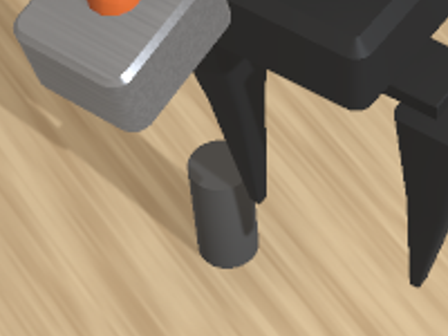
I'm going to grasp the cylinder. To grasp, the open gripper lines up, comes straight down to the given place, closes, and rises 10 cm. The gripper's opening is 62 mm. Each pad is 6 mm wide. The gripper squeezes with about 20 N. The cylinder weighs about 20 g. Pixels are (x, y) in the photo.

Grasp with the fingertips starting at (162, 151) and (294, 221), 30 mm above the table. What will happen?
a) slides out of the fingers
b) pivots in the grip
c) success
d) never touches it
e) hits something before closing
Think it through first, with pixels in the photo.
Way in: clear.
The fingers overlap it by 19 mm from their tips.
Width at the pads: 23 mm
Once gripped, the pads press on it about 10° from head-on.
Weight: about 20 g
Center of mass: (224, 205), 5 mm horizontally from the middle of where it's gripped
The pads can hold that.
Answer: c
